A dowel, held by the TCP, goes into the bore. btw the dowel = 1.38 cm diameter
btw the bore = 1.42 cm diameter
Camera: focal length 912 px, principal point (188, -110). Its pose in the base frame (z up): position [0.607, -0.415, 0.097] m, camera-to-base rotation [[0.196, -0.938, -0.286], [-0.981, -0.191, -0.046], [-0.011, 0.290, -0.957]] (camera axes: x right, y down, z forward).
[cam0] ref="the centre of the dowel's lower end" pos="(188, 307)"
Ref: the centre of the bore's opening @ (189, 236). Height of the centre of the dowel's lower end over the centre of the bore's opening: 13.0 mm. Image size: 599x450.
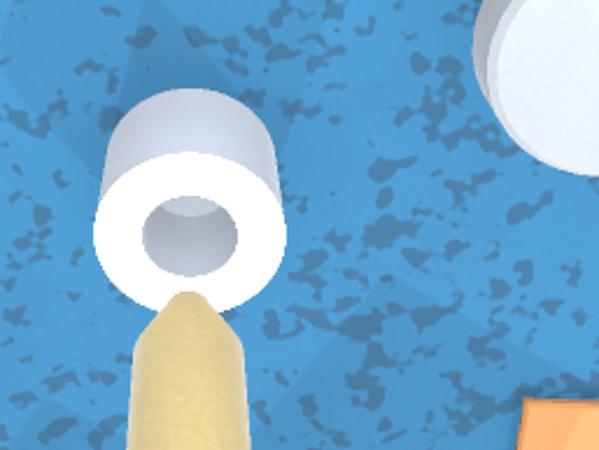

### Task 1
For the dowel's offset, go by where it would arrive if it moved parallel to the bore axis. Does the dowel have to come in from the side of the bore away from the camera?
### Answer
Yes
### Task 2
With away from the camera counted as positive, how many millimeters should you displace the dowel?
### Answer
-1.1 mm
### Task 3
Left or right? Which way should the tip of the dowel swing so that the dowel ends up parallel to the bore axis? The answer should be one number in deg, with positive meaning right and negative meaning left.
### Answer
1
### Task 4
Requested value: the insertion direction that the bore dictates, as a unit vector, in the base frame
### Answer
[0.00, 0.00, -1.00]
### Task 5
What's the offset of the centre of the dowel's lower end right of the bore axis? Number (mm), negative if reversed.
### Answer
0.0
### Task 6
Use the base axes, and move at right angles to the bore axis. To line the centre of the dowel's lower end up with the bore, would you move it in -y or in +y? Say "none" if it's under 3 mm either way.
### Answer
none
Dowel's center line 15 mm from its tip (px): (188, 403)
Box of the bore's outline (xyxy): [141, 195, 238, 277]
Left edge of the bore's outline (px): (141, 236)
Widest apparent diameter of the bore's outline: 97 px
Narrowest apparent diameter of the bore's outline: 81 px
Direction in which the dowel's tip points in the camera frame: [0.00, -0.32, 0.95]
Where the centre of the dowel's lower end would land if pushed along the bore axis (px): (189, 243)
